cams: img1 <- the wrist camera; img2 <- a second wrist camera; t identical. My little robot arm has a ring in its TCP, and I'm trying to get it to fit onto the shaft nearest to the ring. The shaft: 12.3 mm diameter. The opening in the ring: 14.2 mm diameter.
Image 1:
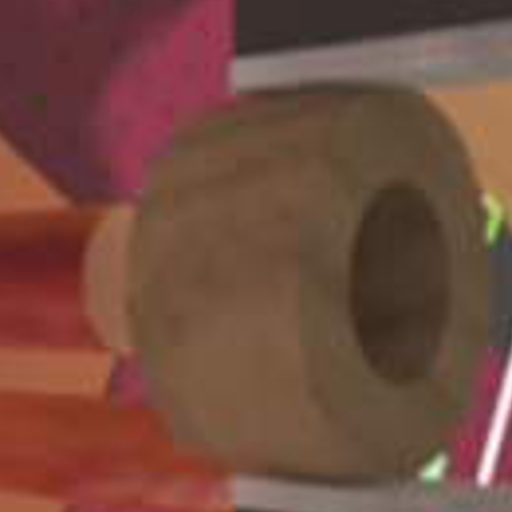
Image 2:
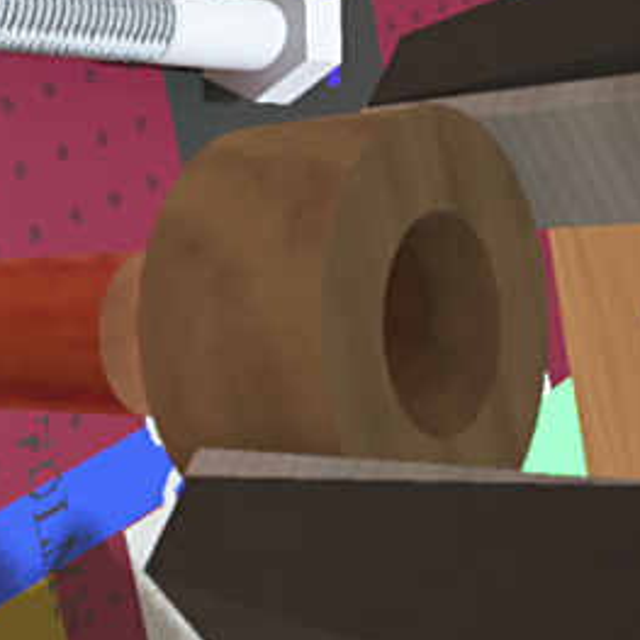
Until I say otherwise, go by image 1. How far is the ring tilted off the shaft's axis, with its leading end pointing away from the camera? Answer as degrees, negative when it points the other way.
0
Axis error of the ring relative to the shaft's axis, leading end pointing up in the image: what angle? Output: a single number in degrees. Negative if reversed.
0
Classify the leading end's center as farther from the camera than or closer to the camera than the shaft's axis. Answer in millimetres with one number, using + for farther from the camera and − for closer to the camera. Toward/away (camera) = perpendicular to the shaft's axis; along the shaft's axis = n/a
0.3
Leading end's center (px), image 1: (232, 283)
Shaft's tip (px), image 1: (131, 279)
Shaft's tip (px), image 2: (153, 333)
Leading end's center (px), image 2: (260, 326)
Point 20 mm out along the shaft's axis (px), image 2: (425, 332)
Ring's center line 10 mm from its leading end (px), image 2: (403, 325)
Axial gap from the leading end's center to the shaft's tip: 8.7 mm
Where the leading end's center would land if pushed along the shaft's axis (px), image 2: (152, 327)
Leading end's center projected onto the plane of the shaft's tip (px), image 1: (133, 283)
